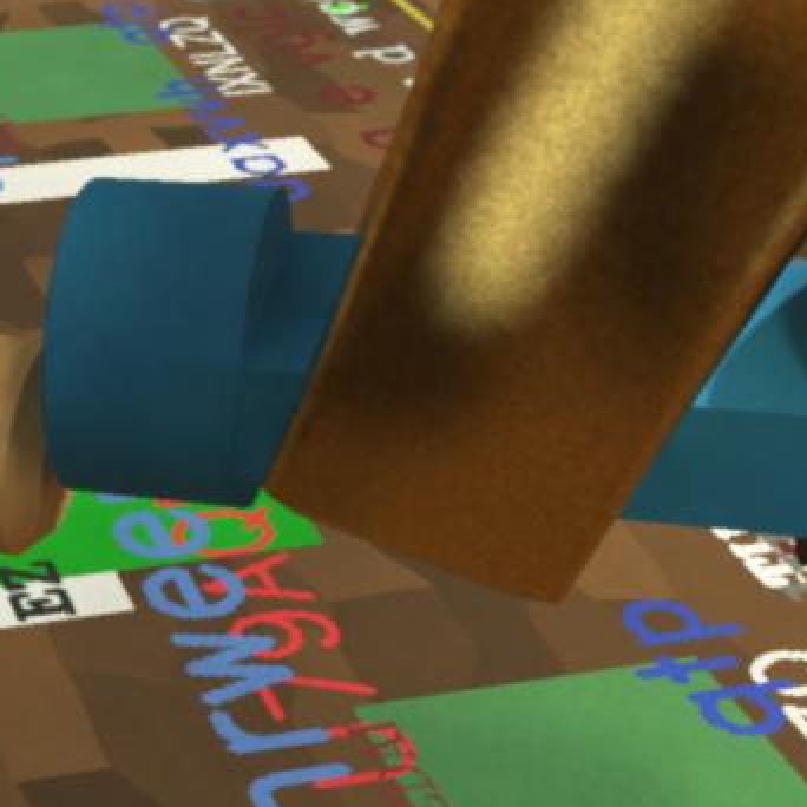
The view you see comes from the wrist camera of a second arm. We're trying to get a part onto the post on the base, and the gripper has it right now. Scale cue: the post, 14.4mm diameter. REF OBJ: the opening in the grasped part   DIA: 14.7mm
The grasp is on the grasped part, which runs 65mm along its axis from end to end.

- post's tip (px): (63, 455)
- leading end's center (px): (81, 335)
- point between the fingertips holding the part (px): (426, 454)
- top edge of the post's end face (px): (77, 377)
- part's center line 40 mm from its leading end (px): (763, 389)
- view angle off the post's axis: 77 degrees

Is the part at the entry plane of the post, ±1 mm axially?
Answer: yes
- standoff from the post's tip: 0.7 mm
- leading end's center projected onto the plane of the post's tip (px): (70, 333)

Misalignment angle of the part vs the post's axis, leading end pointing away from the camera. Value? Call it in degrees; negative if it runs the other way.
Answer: 0

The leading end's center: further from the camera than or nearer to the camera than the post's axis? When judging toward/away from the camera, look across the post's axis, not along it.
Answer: nearer

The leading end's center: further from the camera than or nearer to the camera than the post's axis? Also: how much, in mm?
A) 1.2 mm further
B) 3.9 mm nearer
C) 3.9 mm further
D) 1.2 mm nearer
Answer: B
